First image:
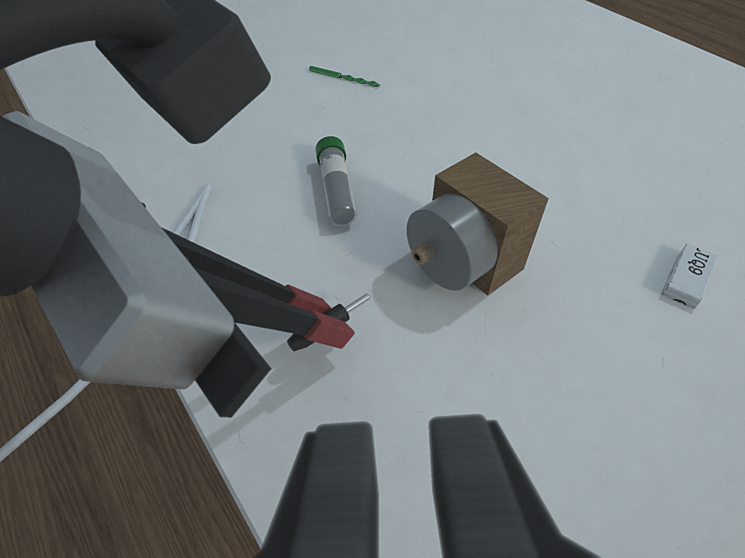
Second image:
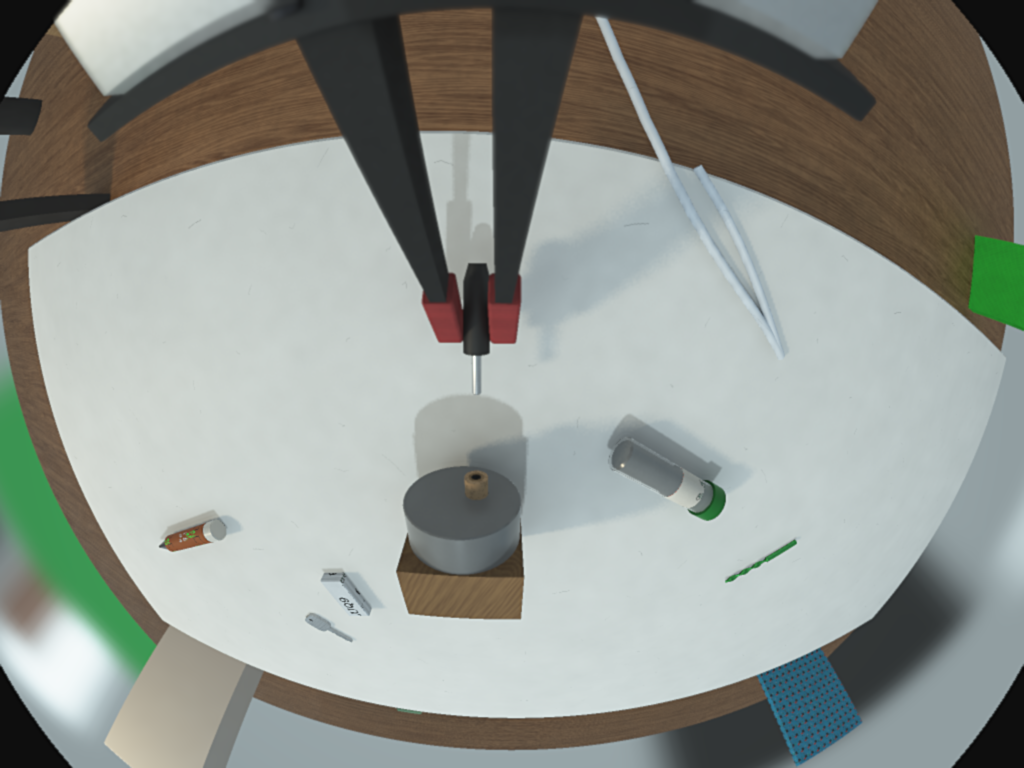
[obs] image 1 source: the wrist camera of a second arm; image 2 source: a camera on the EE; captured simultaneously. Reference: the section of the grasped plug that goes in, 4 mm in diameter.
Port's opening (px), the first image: (417, 257)
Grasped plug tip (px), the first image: (368, 295)
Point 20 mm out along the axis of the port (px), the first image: (391, 273)
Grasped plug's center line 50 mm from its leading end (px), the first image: (296, 342)
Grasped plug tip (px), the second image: (476, 393)
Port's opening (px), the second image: (476, 477)
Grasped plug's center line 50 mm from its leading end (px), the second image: (477, 272)
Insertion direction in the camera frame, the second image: [-0.02, 0.94, 0.35]
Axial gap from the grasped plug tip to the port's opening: 36.8 mm
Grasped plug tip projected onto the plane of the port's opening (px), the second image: (478, 467)
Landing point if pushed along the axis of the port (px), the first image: (415, 265)

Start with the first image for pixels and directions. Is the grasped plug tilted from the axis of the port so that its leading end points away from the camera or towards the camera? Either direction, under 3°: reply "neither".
neither

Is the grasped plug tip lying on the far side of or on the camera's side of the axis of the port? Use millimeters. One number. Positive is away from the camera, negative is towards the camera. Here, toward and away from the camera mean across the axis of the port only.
6.8

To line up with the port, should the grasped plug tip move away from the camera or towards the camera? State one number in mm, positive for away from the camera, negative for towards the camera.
-6.8
